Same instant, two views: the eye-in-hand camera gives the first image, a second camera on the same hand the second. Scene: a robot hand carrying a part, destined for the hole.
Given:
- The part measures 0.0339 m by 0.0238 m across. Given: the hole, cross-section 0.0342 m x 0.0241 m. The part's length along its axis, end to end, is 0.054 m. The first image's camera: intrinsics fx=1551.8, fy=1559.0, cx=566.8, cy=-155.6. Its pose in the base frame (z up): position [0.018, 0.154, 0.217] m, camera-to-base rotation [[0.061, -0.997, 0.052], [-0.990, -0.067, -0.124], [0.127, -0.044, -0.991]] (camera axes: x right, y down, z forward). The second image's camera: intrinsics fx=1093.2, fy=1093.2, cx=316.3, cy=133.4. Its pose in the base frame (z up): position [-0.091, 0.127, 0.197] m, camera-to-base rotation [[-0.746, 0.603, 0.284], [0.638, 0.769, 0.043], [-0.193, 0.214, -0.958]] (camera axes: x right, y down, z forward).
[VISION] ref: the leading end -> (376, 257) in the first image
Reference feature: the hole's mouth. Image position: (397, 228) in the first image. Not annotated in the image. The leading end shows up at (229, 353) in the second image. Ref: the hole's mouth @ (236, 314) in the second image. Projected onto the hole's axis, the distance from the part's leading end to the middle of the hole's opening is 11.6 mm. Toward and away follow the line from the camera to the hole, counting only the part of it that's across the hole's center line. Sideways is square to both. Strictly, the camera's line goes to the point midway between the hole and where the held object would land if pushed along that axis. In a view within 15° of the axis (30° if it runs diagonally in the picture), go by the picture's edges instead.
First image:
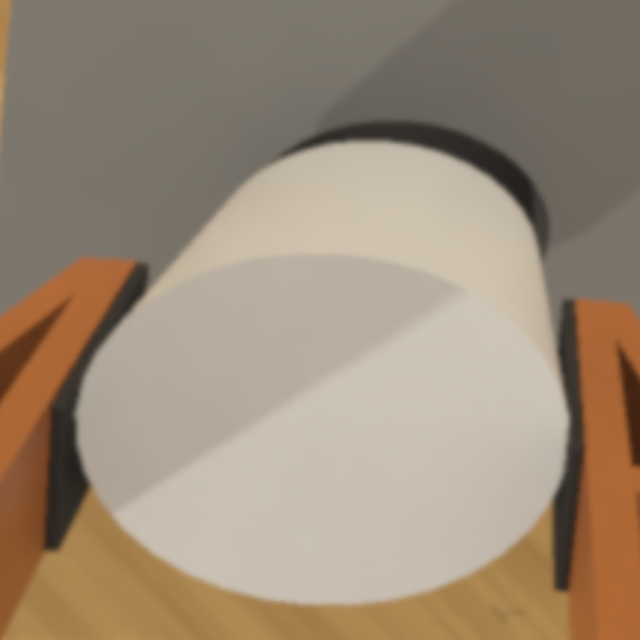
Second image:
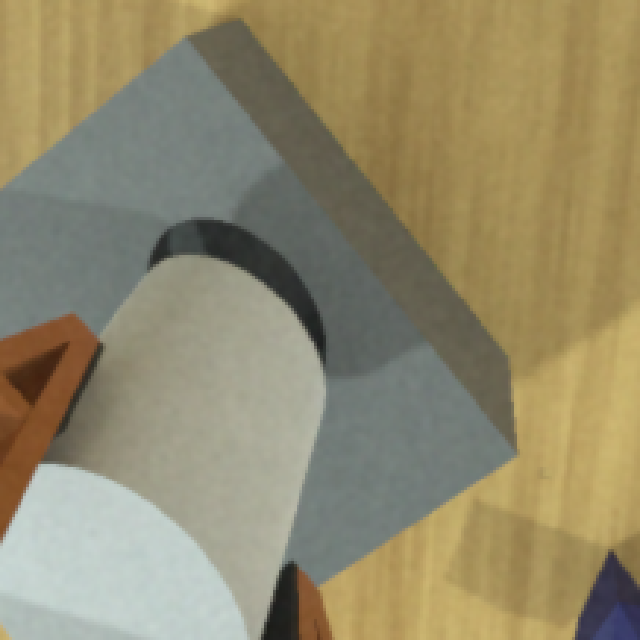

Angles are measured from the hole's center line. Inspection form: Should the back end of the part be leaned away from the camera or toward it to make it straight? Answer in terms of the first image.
The back end should be leaned 4.3° away from the camera.
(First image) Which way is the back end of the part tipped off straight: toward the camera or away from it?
The back end is tipped toward the camera.
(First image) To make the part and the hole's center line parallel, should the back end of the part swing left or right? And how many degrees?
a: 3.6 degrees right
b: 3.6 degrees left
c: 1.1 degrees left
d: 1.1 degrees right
a
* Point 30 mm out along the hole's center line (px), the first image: (401, 318)
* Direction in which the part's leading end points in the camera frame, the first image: [-0.06, 0.05, 1.00]
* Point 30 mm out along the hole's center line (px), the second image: (187, 392)
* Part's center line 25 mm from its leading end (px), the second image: (184, 446)
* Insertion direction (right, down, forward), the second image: [0.14, -0.17, 0.98]
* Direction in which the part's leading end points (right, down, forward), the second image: [0.15, -0.27, 0.95]
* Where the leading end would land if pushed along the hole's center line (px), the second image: (245, 326)
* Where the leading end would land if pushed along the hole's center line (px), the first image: (376, 227)
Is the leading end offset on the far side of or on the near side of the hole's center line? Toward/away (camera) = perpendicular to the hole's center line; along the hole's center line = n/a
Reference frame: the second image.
Far side
